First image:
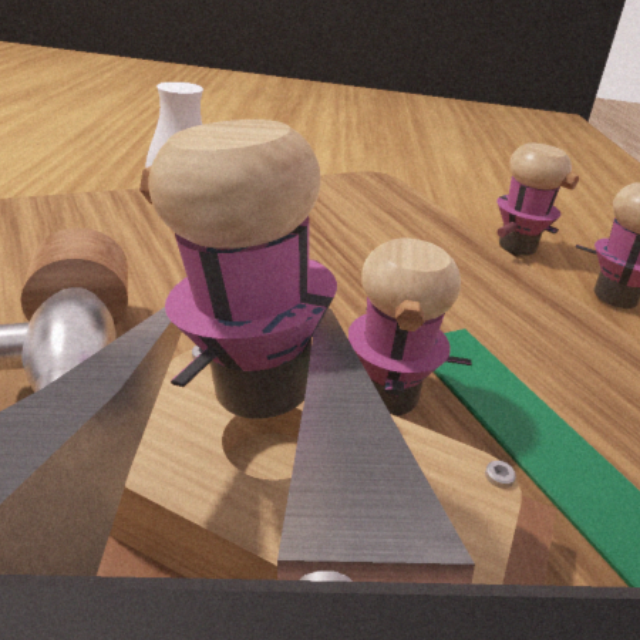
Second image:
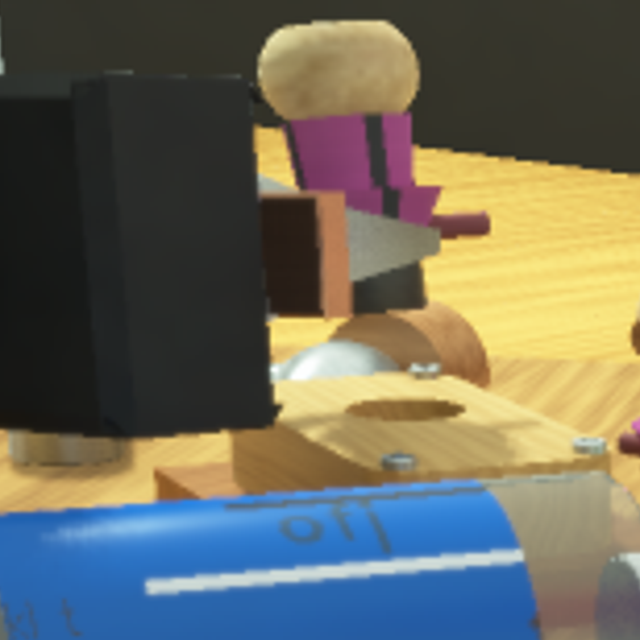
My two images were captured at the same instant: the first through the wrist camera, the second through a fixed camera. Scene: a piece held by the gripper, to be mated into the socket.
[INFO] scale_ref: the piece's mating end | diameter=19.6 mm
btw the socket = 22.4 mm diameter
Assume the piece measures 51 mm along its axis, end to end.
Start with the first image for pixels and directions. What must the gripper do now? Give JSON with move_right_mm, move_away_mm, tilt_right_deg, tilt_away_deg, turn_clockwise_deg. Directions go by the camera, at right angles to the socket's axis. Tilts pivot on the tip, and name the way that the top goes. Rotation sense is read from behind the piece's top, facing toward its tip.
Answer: {"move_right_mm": 2.5, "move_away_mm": 4.4, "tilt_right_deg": 10, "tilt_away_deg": -3, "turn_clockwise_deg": 0}
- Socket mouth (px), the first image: (273, 438)
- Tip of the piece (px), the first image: (266, 386)
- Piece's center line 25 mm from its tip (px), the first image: (250, 275)
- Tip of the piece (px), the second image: (375, 313)
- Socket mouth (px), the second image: (406, 409)
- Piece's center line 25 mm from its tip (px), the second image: (354, 175)
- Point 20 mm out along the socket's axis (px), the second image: (401, 302)
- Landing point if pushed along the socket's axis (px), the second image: (380, 410)
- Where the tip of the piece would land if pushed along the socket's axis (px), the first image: (260, 453)
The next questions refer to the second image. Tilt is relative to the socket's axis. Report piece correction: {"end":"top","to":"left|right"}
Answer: {"end":"top","to":"right"}
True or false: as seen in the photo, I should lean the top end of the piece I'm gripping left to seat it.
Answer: False
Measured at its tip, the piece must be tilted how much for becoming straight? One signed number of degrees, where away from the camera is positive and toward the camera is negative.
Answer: +9°
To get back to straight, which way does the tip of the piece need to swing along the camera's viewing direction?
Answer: Away from the camera
